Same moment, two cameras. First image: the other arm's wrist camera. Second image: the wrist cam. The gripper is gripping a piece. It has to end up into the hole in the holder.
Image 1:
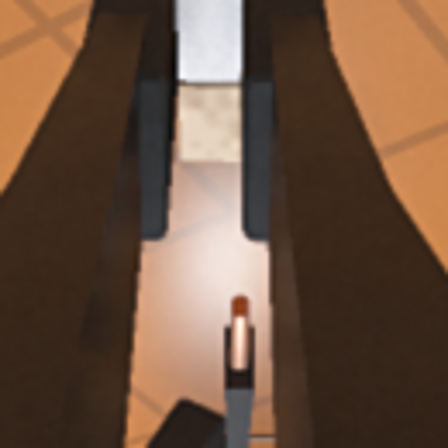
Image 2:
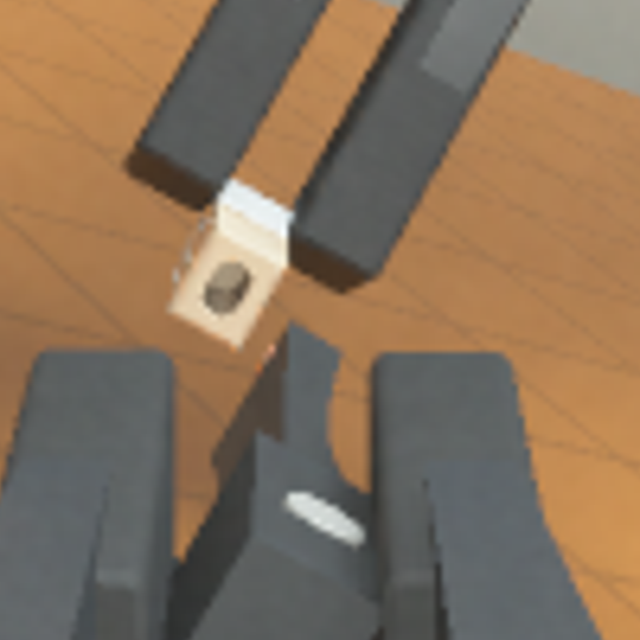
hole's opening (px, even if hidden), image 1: (210,138)
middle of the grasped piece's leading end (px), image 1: (240,306)
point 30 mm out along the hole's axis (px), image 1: (211,317)
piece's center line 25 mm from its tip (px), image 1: (238,428)
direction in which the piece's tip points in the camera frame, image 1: [0.01, -0.79, -0.61]
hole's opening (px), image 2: (227,288)
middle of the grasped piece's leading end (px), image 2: (277,368)
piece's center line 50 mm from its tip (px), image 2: (268,600)
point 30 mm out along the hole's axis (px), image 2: (215,381)
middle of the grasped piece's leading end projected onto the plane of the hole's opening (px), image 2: (280,290)
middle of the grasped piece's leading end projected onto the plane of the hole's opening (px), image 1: (243,150)
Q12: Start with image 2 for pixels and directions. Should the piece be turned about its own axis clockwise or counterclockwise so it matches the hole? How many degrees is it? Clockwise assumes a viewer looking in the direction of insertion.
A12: Unclear from this view: probably between 11° clockwise and 19° counterclockwise. A closer look or another angle would help.
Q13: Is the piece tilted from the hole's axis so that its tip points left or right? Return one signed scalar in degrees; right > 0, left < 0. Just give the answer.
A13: 0
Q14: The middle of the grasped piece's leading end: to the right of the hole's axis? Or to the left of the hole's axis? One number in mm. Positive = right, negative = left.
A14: 3.9
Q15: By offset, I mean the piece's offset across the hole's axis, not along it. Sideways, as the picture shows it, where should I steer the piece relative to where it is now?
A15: Further left
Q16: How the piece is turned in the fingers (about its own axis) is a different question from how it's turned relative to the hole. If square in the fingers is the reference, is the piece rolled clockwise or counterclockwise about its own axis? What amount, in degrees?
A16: Unclear from this view: probably between 47° clockwise and 17° clockwise. A closer look or another angle would help.
